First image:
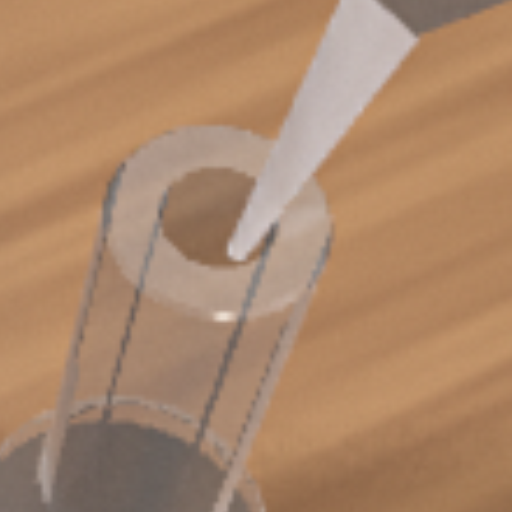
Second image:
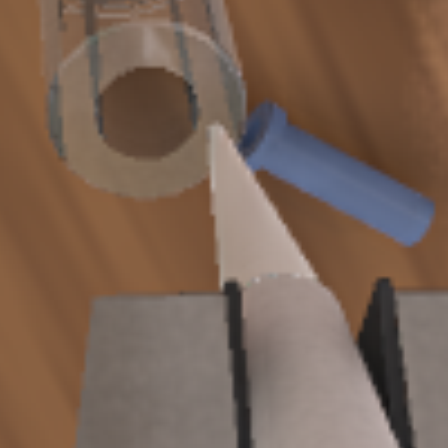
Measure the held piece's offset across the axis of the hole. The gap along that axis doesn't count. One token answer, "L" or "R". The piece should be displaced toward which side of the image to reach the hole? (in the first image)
L
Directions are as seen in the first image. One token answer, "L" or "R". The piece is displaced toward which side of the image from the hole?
R
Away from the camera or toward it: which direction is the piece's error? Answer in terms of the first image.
Toward the camera.
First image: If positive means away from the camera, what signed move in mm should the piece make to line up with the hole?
+4.2 mm
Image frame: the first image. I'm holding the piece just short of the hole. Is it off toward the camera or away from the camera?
It's off toward the camera.
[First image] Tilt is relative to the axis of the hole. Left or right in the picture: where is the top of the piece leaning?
Right
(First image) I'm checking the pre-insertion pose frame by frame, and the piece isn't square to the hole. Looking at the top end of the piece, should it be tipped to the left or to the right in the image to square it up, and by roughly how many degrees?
To the left, about 8°
